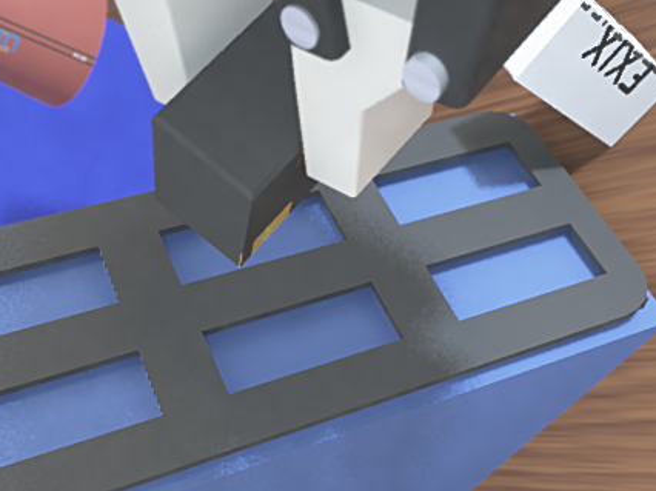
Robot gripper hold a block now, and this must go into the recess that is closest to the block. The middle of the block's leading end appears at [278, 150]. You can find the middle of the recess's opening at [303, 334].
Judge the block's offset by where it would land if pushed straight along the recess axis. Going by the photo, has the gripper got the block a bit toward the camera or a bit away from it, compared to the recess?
A bit toward the camera, 8.2 mm.

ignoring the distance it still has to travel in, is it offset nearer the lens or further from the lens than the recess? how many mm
nearer the lens, 8.2 mm

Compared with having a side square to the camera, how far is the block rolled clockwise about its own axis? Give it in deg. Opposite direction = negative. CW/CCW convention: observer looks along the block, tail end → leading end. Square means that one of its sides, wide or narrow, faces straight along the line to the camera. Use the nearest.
27

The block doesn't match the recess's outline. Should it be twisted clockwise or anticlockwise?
clockwise

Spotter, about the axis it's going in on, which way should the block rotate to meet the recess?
Clockwise

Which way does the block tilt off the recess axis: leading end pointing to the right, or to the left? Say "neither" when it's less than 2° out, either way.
left

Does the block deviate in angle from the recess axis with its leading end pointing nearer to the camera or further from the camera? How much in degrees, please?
20° further

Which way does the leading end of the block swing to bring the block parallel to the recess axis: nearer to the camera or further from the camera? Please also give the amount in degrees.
20° nearer

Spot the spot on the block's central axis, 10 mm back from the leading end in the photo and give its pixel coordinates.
[286, 115]

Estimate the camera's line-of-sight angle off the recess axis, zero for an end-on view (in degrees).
38

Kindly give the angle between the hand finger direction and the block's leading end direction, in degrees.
22

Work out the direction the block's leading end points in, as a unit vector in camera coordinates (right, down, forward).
[-0.25, 0.19, 0.95]

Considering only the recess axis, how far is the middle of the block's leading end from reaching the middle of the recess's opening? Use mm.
57.7 mm

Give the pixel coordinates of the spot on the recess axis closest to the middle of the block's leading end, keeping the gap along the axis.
[303, 116]

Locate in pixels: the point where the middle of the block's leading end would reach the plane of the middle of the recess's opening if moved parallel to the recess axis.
[285, 365]
